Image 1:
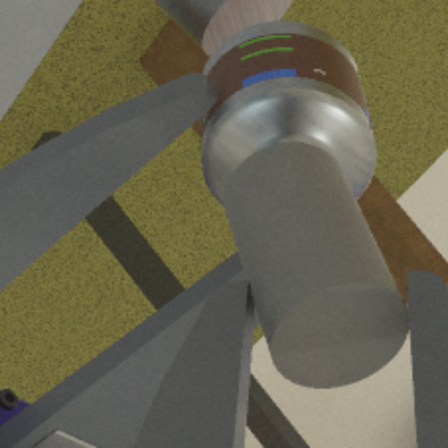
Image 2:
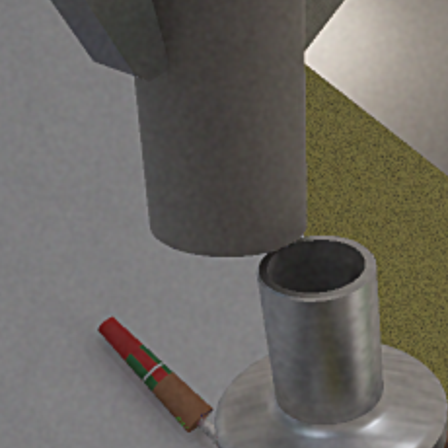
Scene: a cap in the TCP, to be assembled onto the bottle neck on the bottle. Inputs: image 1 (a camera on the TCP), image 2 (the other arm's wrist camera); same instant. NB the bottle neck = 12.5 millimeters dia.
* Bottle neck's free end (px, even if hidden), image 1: [301, 246]
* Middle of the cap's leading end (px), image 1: [284, 193]
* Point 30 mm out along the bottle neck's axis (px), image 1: [322, 409]
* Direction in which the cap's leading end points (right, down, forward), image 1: [-0.31, -0.65, 0.69]
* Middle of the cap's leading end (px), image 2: [229, 226]
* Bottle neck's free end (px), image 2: [316, 265]
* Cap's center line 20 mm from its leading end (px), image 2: [218, 29]
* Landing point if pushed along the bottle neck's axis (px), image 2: [231, 238]
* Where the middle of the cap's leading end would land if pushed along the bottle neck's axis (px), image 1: [284, 186]
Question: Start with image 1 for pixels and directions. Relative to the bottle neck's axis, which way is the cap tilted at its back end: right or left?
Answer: Right
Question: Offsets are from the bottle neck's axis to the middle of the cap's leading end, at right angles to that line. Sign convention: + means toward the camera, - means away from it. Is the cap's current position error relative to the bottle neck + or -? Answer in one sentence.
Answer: The error is +.
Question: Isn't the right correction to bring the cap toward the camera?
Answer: No
